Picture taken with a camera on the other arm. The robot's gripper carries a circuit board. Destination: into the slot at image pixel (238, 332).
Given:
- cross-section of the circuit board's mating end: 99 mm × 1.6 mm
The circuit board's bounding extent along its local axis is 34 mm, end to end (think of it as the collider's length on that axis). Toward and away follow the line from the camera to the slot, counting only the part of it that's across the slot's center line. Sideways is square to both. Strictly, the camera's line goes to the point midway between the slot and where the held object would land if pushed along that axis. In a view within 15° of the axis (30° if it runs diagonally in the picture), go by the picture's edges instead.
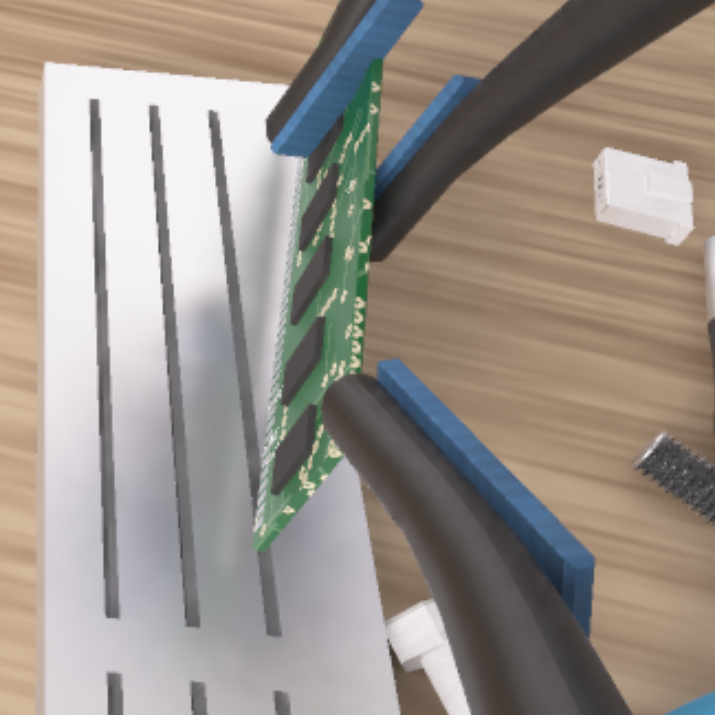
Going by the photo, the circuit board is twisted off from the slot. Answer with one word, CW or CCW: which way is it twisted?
CW

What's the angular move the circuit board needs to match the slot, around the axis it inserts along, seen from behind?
12 degrees counterclockwise

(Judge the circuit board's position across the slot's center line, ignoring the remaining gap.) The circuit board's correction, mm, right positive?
-2 mm

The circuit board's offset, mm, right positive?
2 mm

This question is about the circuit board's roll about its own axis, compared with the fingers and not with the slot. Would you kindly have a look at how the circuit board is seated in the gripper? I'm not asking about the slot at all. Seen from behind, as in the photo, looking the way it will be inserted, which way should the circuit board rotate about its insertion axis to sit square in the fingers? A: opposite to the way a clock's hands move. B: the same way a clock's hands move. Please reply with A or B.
A

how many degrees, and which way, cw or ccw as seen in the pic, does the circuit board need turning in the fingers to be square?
29° ccw

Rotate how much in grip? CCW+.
+29°

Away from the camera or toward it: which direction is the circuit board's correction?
Toward the camera.

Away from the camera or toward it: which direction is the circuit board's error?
Away from the camera.

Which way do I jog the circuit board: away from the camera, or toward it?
toward
